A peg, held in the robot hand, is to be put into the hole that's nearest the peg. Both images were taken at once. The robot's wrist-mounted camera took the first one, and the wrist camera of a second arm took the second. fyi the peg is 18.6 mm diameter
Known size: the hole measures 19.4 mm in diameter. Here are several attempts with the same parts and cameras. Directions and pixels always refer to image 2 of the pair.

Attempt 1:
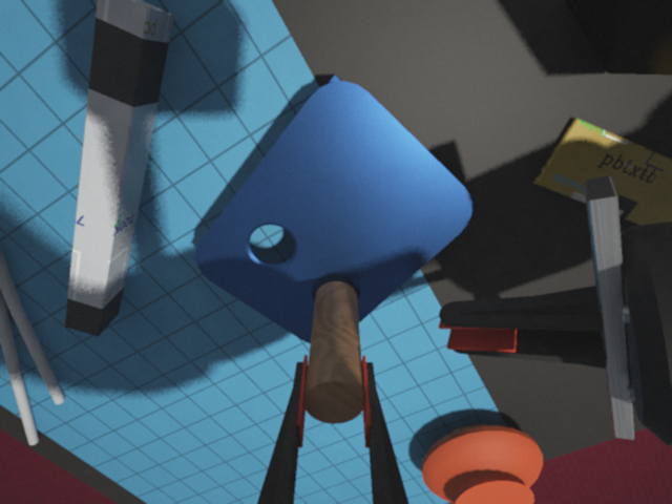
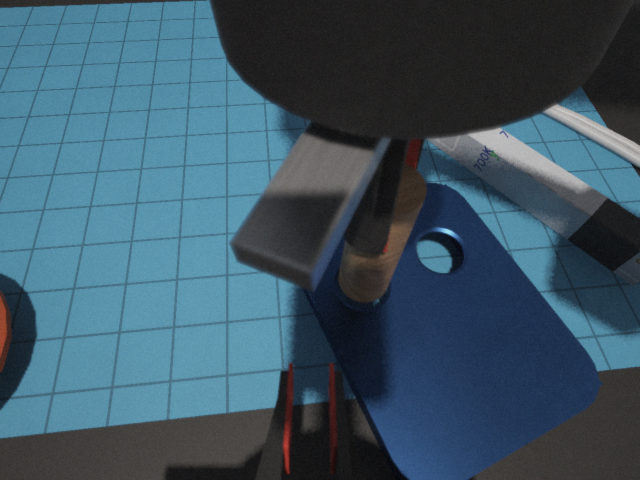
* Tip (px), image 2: (363, 279)
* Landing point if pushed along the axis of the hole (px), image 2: (361, 284)
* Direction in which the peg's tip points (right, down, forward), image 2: [-0.04, 0.52, 0.85]

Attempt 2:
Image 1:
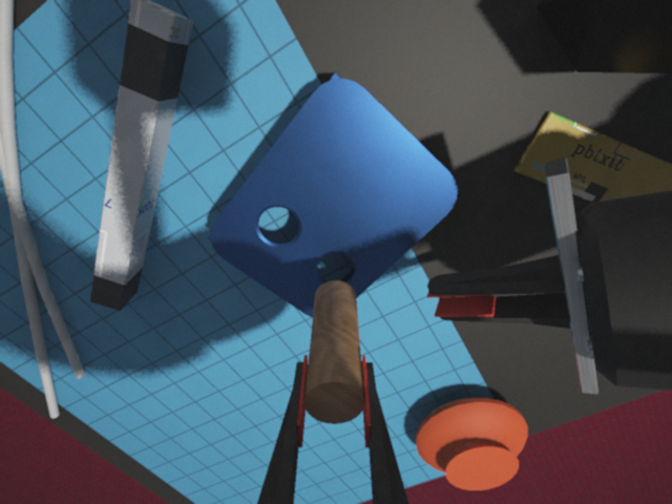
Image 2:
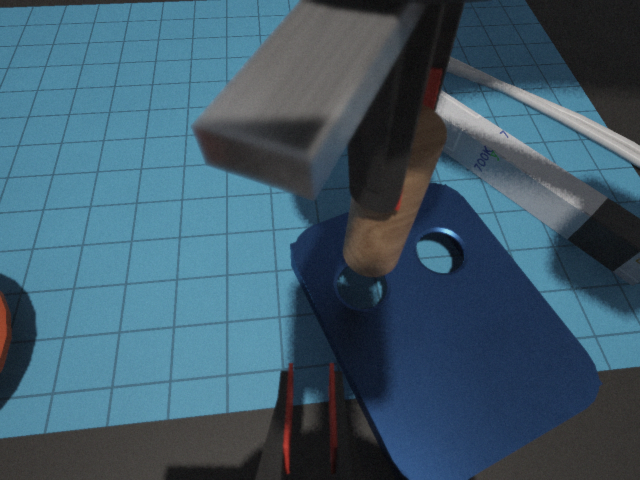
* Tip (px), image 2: (370, 252)
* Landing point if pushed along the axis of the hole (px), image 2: (362, 284)
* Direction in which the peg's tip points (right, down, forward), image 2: [-0.03, 0.52, 0.85]

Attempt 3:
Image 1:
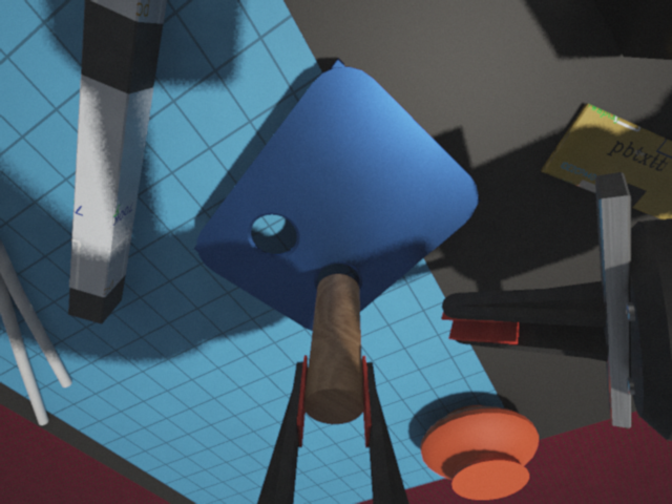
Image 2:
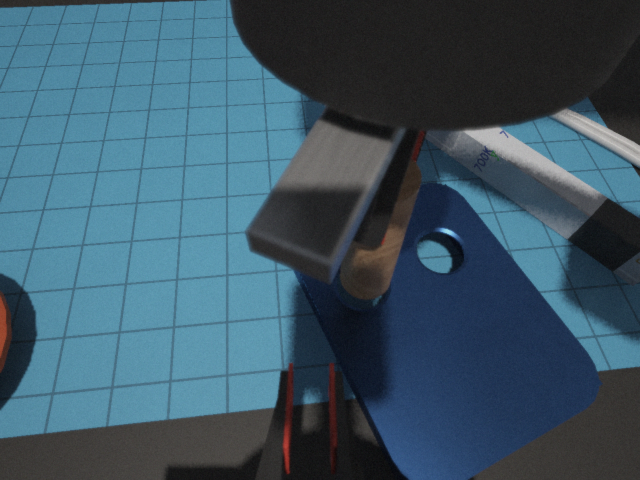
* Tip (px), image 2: (365, 276)
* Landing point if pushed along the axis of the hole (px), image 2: (362, 284)
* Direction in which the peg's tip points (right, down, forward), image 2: [0.00, 0.56, 0.83]

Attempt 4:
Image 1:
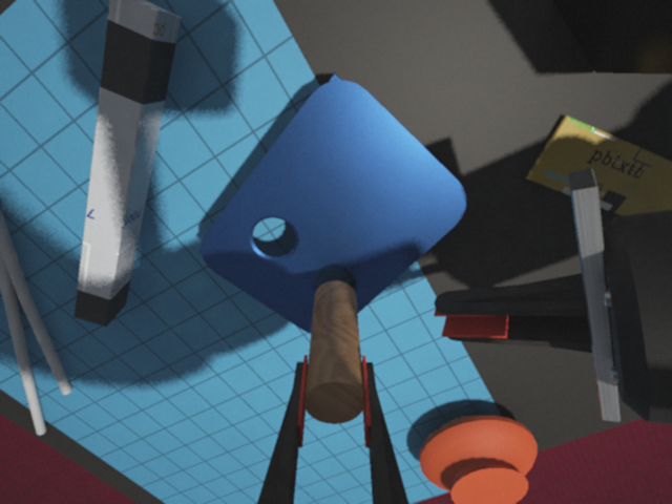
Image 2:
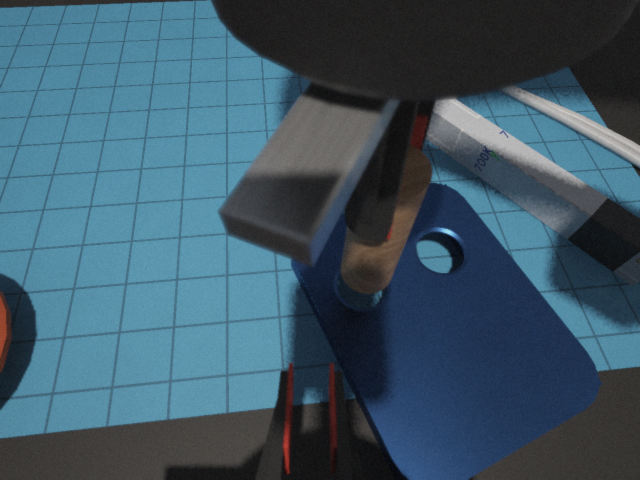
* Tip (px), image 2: (366, 270)
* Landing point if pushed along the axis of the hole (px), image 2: (362, 284)
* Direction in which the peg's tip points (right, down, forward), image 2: [-0.03, 0.52, 0.85]

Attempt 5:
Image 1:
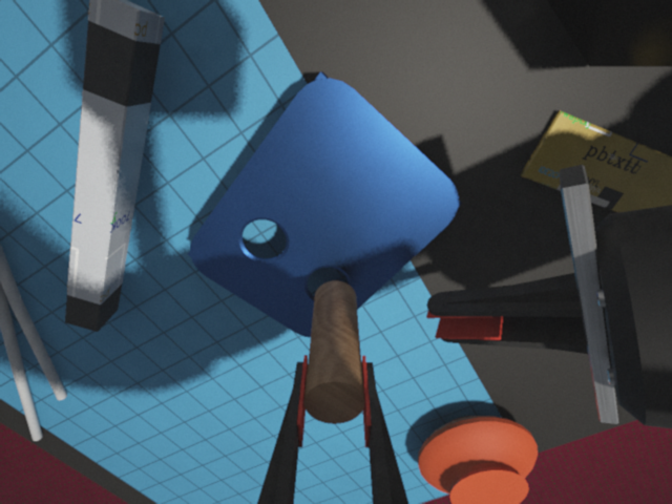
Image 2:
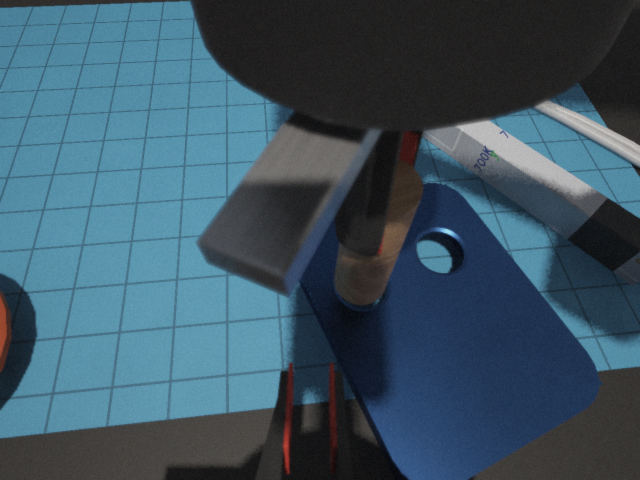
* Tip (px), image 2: (359, 280)
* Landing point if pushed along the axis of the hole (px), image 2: (357, 291)
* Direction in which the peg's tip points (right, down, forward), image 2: [-0.03, 0.52, 0.85]

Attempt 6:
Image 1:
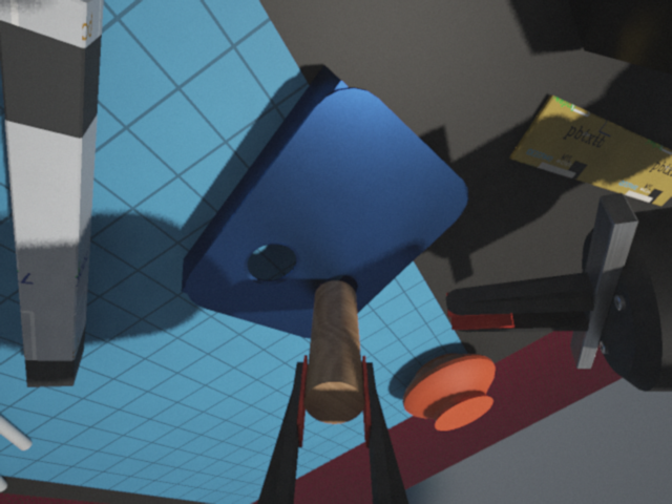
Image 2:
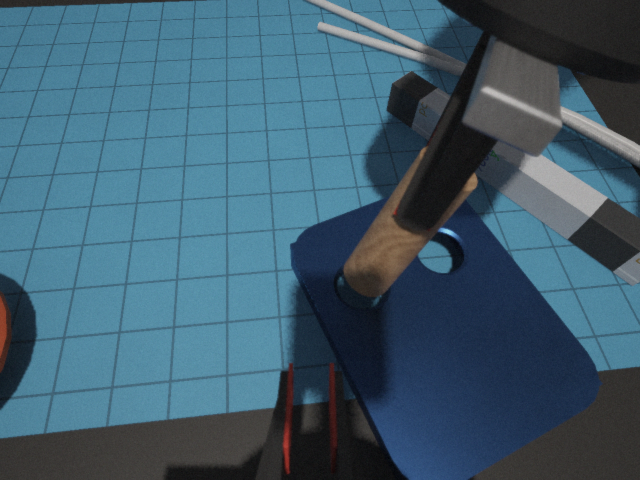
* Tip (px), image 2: (366, 275)
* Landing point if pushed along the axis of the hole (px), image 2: (365, 279)
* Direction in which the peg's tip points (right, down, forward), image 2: [-0.34, 0.62, 0.71]
